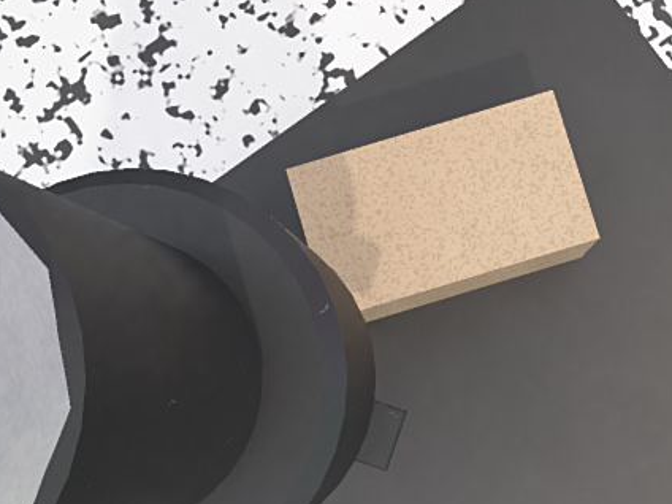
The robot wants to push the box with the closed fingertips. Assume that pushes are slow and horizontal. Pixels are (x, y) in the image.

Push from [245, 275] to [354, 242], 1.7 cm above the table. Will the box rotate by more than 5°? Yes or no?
No
